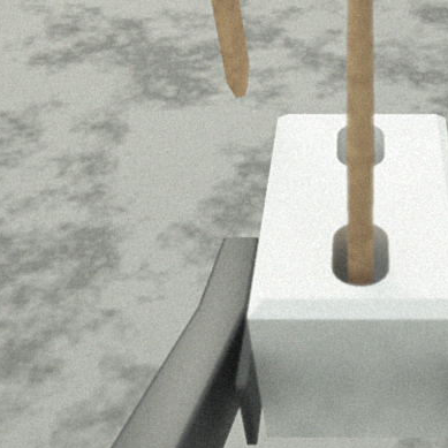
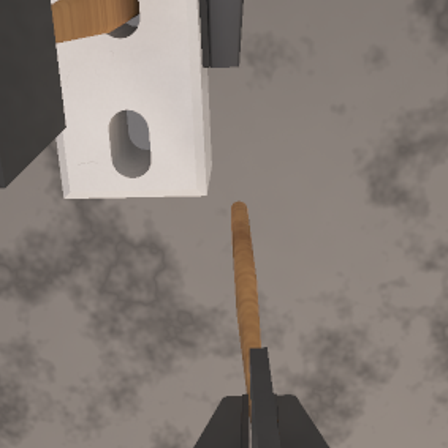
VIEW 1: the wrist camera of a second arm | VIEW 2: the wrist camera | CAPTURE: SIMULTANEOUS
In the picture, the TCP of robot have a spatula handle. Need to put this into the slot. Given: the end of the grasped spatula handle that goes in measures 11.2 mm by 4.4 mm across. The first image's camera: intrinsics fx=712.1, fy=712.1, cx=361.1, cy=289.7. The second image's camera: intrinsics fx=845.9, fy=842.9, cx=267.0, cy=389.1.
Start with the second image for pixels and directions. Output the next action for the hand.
Tilt the spatula handle's tail end 2.1° to the left, pivoting on its leading end. Shift the spatula handle 27.6 mm to the left and 18.8 mm toward the top of the picture. Then push it straight in.
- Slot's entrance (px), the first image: (360, 144)
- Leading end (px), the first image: (241, 89)
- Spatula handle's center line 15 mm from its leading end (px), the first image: (229, 25)
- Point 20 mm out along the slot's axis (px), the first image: (360, 55)
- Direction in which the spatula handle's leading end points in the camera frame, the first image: [0.04, 0.70, 0.71]
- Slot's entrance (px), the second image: (130, 144)
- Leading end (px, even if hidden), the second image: (239, 218)
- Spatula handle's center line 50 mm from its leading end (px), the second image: (245, 285)
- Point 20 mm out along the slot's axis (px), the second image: (119, 162)
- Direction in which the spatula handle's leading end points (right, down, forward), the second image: [-0.06, -0.46, 0.88]
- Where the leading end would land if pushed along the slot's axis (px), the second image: (239, 216)
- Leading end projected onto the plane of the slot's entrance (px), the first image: (242, 97)
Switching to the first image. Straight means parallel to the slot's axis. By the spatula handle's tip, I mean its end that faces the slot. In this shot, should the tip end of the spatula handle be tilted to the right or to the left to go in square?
It should be tilted to the left.
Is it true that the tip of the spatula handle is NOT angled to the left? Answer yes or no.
yes
